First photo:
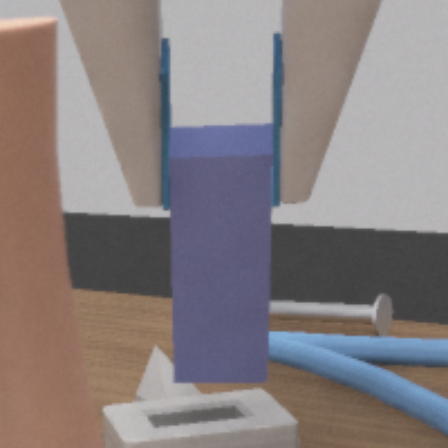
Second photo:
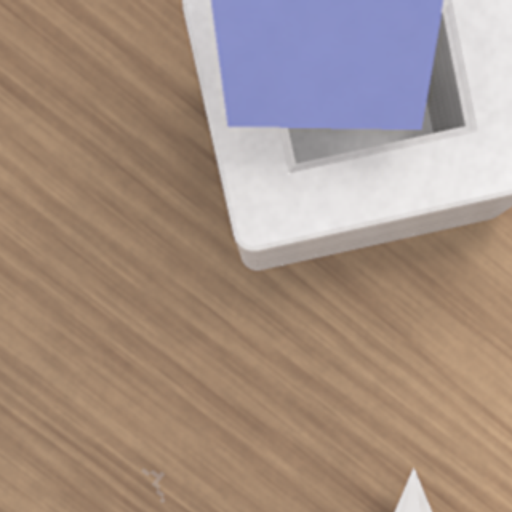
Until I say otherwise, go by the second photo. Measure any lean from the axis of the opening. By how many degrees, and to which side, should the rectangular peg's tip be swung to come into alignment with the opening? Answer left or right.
2 degrees, left
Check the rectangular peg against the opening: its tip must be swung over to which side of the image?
Left
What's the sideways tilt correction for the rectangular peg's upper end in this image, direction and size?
Right, 2°
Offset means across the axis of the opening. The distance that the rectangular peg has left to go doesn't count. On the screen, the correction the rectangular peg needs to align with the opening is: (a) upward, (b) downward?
(a) upward
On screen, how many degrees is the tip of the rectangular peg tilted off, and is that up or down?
21°, down
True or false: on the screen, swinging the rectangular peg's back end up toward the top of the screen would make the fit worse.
True
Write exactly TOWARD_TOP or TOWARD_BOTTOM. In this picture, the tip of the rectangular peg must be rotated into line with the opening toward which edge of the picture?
TOWARD_TOP
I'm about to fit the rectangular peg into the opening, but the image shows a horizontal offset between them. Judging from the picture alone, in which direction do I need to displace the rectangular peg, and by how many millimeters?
Right, 4.6 mm.
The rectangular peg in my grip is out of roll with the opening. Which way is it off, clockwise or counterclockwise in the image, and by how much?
Clockwise, by 14°.
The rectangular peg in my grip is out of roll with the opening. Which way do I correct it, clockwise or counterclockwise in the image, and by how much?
Counterclockwise, by 14°.
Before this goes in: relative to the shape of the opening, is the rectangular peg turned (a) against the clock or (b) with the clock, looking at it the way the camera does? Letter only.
b
